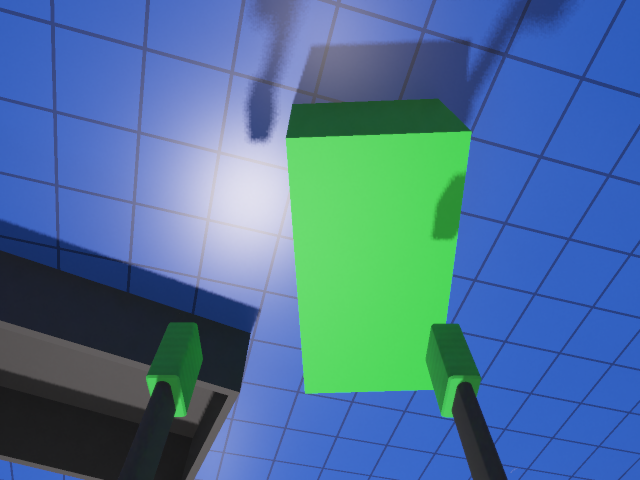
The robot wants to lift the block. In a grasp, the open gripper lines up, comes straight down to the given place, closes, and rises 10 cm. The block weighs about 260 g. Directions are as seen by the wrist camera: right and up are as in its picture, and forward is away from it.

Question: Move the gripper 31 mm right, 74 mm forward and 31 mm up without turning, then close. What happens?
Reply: A finger hits the block on the way in.
